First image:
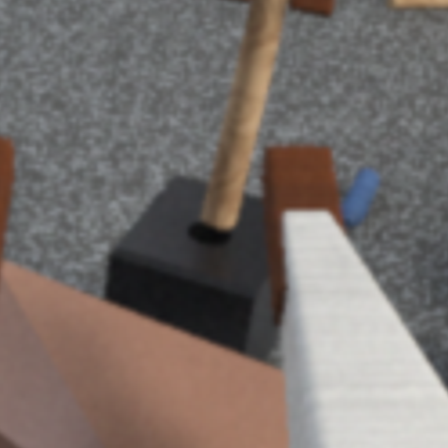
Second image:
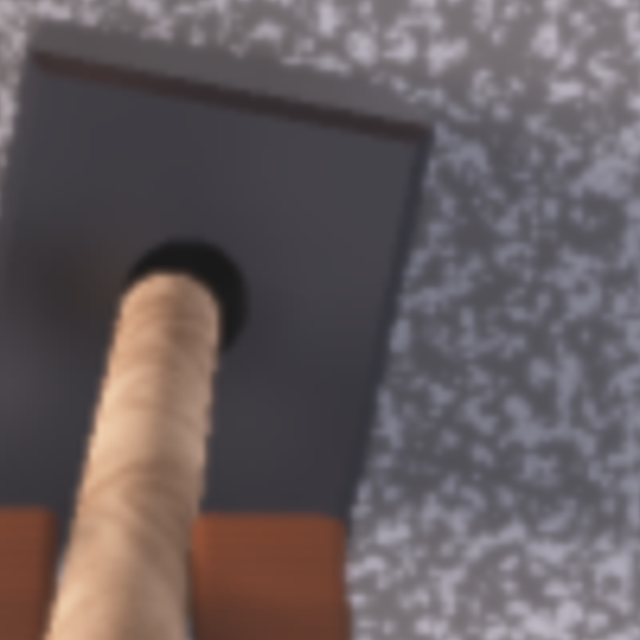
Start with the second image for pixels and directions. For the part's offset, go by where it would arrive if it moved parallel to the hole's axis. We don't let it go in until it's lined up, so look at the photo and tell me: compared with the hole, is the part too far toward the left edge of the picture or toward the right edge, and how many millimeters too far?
Toward the left edge, 1 mm

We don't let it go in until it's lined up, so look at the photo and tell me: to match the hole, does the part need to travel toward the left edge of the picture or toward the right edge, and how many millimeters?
Toward the right edge, 1 mm

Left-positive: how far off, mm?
1 mm

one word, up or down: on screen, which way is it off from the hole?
down

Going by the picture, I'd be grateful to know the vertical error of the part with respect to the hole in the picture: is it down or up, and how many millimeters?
Down, 1 mm

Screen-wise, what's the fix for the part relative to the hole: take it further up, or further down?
Take it further up on the screen.

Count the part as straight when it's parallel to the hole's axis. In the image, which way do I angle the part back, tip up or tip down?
Tip down

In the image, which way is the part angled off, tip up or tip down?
Tip up

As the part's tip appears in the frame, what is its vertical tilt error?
Tip tilted up

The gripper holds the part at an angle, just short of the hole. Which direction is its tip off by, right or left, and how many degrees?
Right, 3.3 degrees

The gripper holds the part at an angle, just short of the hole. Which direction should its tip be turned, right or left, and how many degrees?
Left, 3.3 degrees

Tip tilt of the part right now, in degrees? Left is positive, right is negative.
-3.3°
